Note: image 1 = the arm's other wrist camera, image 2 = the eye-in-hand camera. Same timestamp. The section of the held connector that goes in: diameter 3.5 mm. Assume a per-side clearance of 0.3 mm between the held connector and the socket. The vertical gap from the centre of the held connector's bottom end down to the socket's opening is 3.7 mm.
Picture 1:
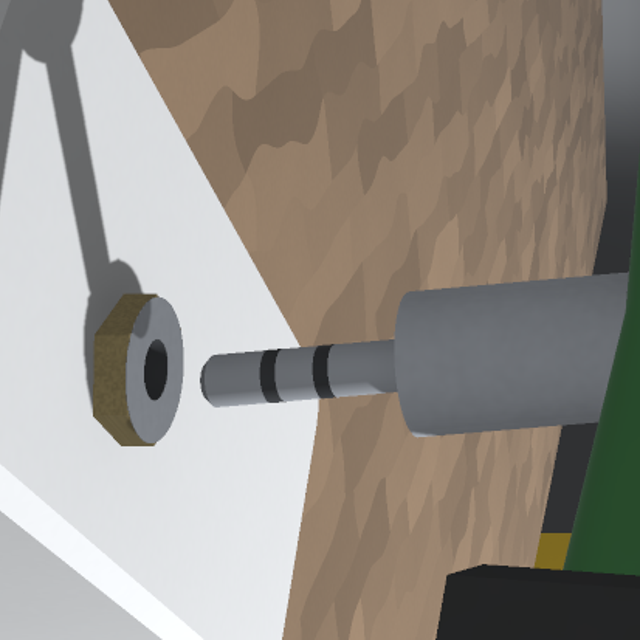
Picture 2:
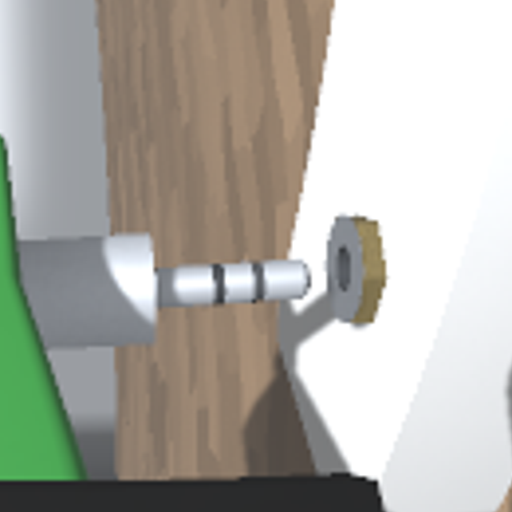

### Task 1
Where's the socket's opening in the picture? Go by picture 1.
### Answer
(155, 369)
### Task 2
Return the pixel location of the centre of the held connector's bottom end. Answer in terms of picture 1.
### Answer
(207, 381)
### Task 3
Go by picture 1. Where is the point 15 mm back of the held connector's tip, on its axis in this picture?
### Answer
(429, 362)
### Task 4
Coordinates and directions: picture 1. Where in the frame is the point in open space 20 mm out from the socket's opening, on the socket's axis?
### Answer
(454, 369)
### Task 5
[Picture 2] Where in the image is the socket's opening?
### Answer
(343, 268)
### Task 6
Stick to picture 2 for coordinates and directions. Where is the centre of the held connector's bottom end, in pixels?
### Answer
(307, 278)
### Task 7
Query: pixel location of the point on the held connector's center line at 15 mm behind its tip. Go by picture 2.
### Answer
(140, 289)
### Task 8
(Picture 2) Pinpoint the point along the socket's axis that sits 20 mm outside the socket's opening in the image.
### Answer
(126, 274)
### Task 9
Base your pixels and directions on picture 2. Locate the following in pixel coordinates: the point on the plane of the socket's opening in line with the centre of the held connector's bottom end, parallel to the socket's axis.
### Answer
(346, 277)
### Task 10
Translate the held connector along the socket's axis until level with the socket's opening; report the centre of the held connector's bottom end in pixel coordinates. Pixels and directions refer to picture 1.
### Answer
(151, 381)
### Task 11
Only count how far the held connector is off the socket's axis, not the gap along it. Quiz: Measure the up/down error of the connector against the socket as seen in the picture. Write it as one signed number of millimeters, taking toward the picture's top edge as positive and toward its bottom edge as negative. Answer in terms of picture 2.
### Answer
-1 mm
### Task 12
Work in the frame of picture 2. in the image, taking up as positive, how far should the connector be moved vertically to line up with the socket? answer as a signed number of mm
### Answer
+1 mm
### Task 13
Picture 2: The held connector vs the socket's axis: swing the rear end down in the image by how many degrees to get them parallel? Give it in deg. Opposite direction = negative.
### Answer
-2
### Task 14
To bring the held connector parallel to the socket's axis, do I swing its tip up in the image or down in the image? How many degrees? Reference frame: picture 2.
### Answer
2 degrees down
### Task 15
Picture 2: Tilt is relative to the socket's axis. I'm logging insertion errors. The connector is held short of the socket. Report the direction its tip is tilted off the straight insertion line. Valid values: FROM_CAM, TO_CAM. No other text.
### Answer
TO_CAM
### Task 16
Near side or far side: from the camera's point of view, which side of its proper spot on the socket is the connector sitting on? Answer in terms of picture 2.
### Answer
Near side
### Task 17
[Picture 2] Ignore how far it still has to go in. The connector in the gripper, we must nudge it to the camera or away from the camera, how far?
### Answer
Away from the camera, 1 mm.
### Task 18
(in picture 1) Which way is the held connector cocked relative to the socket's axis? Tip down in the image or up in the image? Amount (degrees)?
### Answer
5 degrees down
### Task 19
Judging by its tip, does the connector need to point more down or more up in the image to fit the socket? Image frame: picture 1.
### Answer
up
